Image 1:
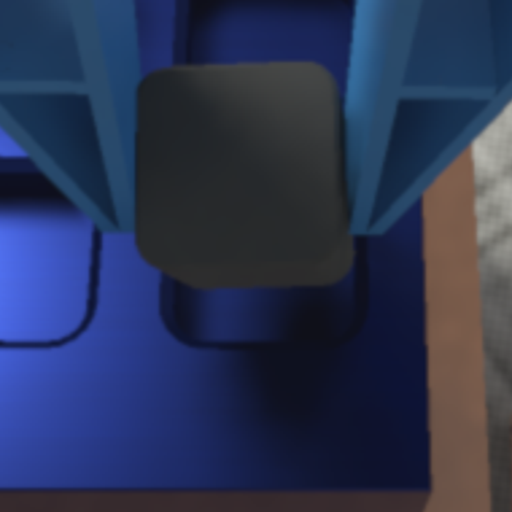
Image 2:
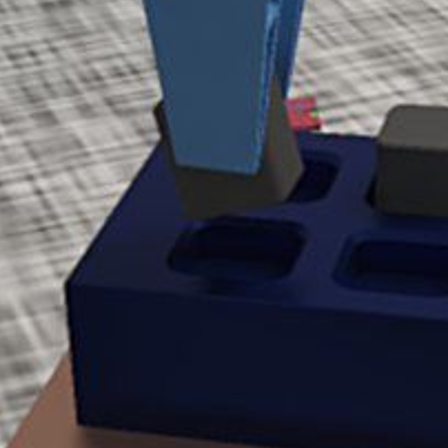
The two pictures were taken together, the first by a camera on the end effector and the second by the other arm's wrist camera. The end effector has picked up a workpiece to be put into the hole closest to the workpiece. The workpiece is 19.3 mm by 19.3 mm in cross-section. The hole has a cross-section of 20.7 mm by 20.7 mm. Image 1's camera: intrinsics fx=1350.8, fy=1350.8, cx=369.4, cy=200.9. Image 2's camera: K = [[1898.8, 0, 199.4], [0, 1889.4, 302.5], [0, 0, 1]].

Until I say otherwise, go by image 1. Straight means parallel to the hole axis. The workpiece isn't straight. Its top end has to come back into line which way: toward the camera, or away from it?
away
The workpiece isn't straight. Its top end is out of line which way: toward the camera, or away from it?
toward
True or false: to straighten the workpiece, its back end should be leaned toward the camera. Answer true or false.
false
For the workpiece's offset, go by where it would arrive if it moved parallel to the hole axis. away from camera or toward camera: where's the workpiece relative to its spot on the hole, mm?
away from camera, 1.7 mm
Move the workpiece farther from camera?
No
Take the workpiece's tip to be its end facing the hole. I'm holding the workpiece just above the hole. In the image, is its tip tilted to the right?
Yes
